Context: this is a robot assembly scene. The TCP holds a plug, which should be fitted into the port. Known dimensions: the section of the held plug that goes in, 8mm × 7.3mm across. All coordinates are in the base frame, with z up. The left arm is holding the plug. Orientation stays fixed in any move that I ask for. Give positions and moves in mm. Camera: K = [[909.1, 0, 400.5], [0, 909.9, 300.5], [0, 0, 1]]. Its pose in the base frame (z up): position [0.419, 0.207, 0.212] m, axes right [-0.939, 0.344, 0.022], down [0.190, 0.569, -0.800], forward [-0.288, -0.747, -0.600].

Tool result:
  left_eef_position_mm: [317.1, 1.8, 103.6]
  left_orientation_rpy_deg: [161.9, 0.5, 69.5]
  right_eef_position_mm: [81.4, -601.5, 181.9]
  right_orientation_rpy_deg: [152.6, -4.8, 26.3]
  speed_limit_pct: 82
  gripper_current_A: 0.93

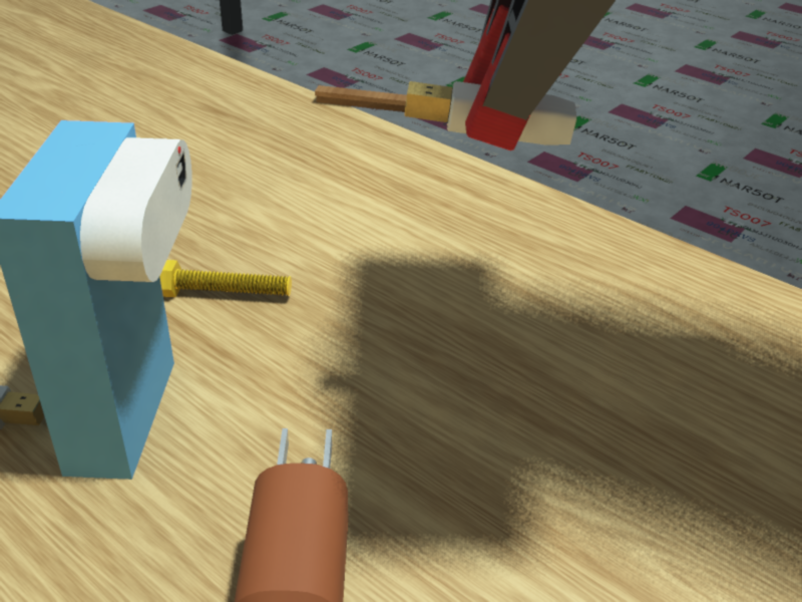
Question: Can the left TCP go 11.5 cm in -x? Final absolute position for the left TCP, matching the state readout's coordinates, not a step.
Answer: [202.1, 1.8, 103.6]

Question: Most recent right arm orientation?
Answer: [152.6, -4.8, 26.3]

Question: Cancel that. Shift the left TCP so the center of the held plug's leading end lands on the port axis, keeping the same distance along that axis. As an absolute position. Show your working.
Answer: Now at [317.1, 1.8, 103.6]
Move by [0.1, 0.3, -24.5]
x: 317.1 + 0.1 = 317.2
y: 1.8 + 0.3 = 2.1
z: 103.6 - 24.5 = 79.1
=> [317.2, 2.1, 79.1]
